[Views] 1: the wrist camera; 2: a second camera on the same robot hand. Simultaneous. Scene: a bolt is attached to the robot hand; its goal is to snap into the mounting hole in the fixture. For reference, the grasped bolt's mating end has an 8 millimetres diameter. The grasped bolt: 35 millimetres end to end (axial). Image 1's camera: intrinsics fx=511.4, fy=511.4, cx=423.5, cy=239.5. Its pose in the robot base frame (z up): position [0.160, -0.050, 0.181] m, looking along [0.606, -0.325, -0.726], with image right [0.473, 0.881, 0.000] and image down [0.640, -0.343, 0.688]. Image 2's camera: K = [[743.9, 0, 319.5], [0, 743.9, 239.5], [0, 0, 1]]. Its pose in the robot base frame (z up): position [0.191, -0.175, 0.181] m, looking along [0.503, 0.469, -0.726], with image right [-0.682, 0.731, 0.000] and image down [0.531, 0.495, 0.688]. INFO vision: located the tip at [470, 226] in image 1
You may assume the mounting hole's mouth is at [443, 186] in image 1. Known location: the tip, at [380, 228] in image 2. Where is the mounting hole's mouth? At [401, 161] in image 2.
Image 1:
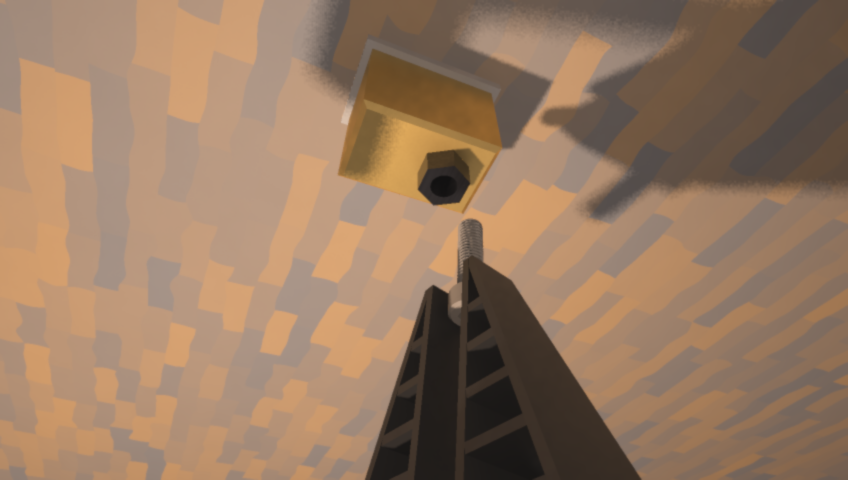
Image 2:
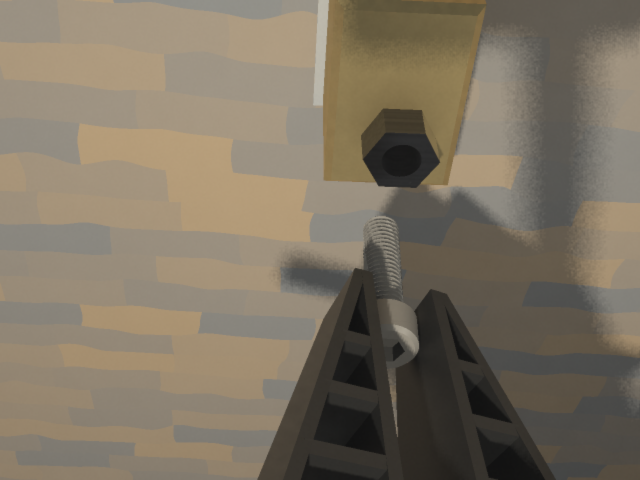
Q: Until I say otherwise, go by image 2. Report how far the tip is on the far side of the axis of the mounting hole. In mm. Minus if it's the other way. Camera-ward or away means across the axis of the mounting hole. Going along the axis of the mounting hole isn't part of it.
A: 10
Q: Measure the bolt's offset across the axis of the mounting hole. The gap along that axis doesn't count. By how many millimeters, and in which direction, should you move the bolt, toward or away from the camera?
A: 10 mm toward the camera
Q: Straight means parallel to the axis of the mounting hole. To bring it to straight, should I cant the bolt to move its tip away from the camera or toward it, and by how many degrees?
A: Tip toward the camera, 3°
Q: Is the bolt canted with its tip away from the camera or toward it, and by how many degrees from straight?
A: Tip away from the camera, 3°
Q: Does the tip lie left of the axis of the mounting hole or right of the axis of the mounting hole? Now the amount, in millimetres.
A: 6 mm left
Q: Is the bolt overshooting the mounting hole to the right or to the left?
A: left
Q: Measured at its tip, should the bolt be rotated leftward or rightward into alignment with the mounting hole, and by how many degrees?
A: Leftward, 2°
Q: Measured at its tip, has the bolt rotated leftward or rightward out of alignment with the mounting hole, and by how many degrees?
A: Rightward, 2°
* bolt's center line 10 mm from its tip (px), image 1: [470, 249]
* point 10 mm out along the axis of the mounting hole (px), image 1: [444, 206]
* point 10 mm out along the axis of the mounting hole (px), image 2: [405, 189]
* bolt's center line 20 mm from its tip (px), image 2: [383, 292]
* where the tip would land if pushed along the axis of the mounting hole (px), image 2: [378, 196]
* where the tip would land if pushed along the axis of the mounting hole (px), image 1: [468, 205]
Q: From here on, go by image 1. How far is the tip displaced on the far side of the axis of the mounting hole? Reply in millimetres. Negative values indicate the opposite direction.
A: 9
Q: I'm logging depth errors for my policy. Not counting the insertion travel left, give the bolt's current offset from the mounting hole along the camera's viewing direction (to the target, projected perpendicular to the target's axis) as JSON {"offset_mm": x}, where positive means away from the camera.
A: {"offset_mm": 9}
